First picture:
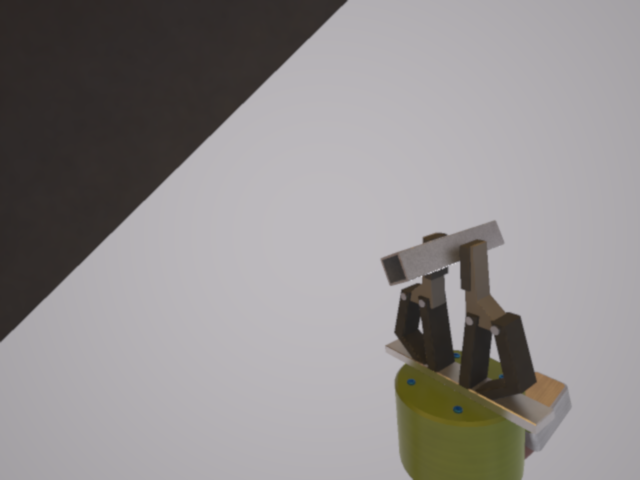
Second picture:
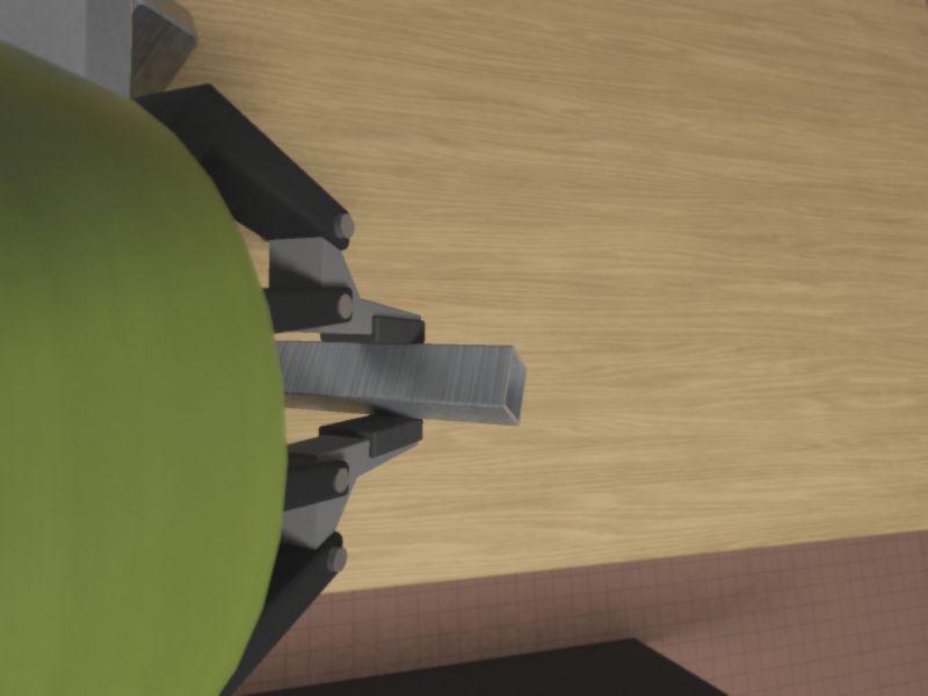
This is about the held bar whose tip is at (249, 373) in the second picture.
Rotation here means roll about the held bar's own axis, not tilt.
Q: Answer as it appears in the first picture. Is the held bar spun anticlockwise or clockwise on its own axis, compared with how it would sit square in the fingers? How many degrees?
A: 25° anticlockwise
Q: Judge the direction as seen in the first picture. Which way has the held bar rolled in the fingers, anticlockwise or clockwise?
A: anticlockwise
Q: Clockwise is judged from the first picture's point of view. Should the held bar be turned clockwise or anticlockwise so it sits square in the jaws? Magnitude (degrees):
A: 25° clockwise
